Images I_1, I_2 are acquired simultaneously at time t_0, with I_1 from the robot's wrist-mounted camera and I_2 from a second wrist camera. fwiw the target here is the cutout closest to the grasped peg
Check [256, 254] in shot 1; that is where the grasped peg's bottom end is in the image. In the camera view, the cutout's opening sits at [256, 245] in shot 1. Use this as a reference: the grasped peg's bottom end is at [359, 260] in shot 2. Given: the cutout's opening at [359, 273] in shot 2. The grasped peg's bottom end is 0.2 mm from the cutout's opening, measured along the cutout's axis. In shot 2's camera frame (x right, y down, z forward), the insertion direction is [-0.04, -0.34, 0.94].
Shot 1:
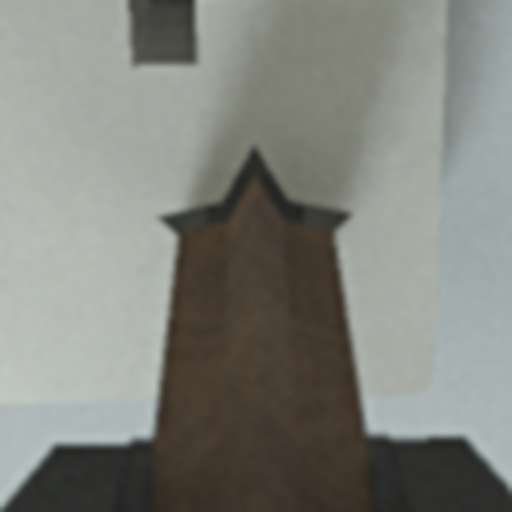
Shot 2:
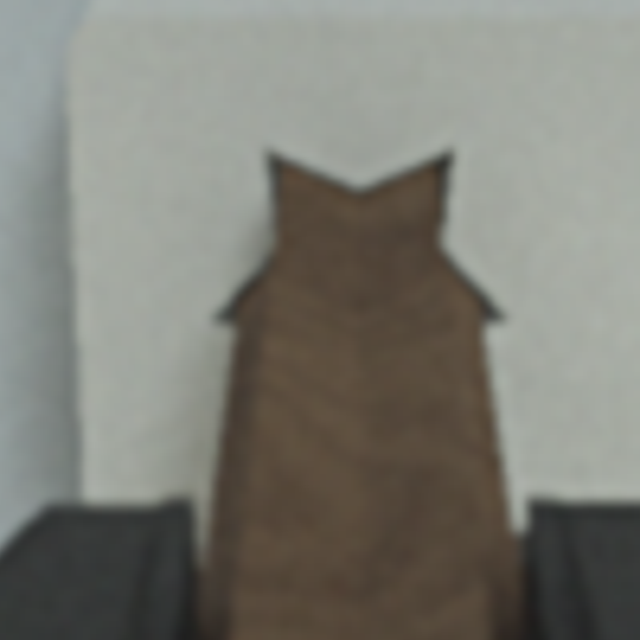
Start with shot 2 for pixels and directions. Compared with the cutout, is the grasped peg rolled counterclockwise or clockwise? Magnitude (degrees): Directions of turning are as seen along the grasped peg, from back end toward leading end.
0 degrees

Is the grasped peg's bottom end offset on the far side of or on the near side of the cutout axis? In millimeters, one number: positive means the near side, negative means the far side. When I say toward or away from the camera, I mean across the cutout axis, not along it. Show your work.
Shot 2: leading end at [359, 260], cutout at [359, 273]
Shot 1: leading end at [256, 254], cutout at [256, 245]
Let g be the gap along the axis, d the offset away from shot 2's camera, and s the offset to the right in shot 2
s ≈ 0.0 mm
In shot 2 it looks -1.1 mm out along the axis: 0.29 g + 0.96 d = -1.1
In shot 1 it looks 1.2 mm out along the axis: 0.31 g - 0.95 d = 1.2
Solving: g = 0.2 mm, d = -1.2 mm
Answer: 1.2

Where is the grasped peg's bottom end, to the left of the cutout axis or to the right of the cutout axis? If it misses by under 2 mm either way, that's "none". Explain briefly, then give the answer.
Leading end at [359, 260], cutout at [359, 273]
Gap along the axis ≈ 0.2 mm
Pushed straight in, it lands at [359, 260]
Its miss has a component of 0.4 px left
Scale that way ≈ 11.69 px/mm
Offset = 0.4 / 11.69 = 0.0 mm
Answer: none

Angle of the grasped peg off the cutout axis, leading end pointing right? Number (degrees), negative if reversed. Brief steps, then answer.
Leading end at [359, 260]
50 mm back along its center line: [360, 467]
If it were straight, that would be at [360, 469]
The difference has a component of 0.1 px right
At about 14.79 px/mm, that's 0.1 / 14.79 = 0.0 mm
Its back end leans asin(0.0 / 50) = 0° that way
Answer: 0

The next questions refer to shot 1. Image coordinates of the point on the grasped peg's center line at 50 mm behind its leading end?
[259, 408]

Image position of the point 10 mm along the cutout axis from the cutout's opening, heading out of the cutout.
[256, 270]

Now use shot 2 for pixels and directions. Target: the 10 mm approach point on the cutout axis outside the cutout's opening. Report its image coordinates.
[360, 308]

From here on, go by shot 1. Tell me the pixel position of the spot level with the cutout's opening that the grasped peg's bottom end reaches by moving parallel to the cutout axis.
[256, 254]
